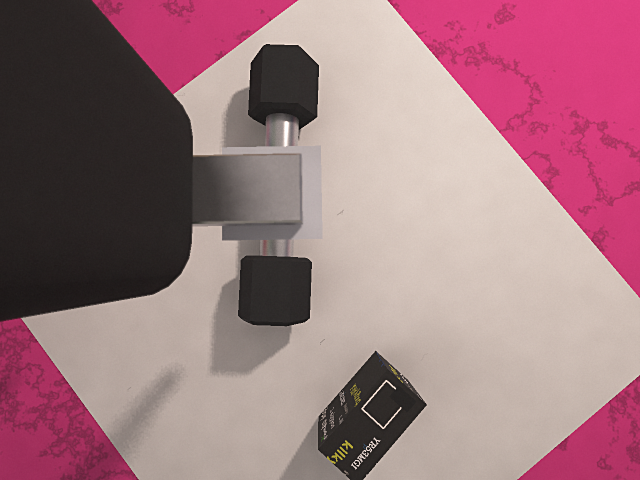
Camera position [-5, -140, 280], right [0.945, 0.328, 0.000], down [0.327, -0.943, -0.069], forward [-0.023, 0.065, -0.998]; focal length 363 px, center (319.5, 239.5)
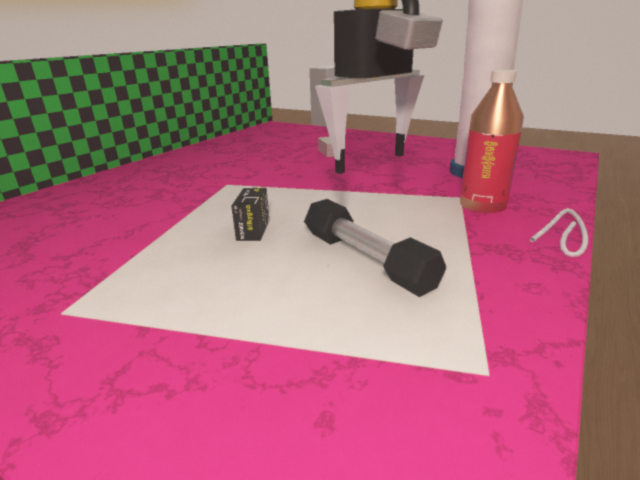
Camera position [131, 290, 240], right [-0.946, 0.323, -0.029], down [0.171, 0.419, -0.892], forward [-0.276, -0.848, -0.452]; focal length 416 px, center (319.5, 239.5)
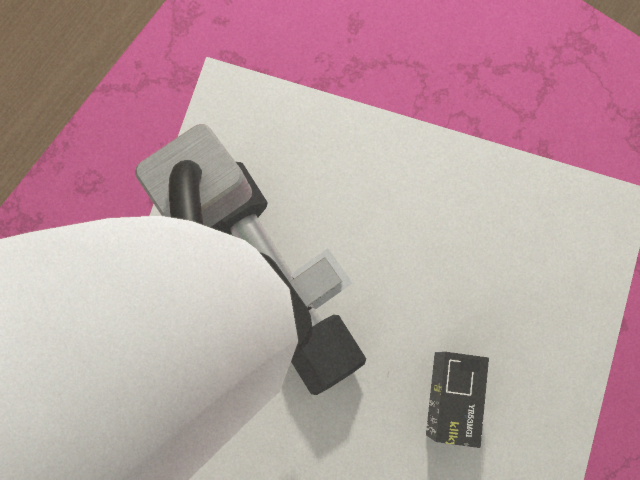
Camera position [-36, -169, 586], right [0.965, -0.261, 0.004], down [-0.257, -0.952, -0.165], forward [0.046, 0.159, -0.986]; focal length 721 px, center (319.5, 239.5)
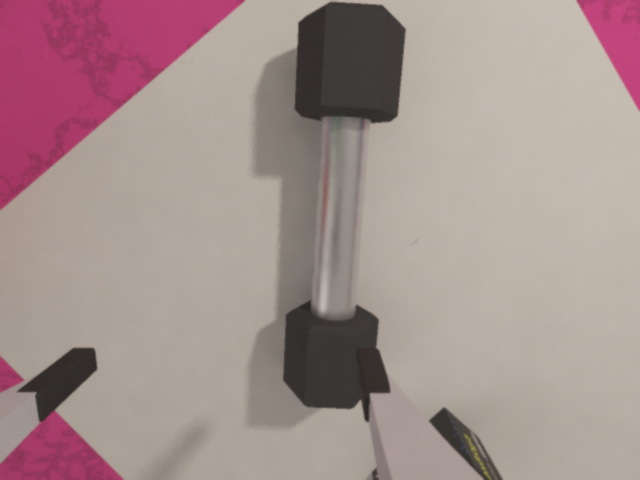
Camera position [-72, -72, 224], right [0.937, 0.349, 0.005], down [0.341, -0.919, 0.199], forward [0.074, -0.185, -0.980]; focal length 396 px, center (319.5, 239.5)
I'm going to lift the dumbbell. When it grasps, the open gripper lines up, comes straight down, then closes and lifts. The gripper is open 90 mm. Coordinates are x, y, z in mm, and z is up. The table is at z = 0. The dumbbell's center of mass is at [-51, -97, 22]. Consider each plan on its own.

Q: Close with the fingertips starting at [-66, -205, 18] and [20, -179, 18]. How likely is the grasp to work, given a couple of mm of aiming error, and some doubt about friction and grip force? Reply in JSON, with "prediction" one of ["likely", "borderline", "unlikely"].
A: {"prediction": "unlikely"}

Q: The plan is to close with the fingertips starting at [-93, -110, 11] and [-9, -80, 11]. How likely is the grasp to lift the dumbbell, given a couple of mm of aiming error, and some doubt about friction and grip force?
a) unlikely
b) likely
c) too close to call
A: b

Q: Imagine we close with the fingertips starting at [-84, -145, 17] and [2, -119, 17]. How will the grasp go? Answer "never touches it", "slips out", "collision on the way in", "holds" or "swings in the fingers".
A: swings in the fingers

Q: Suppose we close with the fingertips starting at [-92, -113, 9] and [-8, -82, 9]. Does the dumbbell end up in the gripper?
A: Yes

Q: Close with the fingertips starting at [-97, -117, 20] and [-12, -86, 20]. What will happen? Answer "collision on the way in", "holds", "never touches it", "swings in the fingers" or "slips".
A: holds
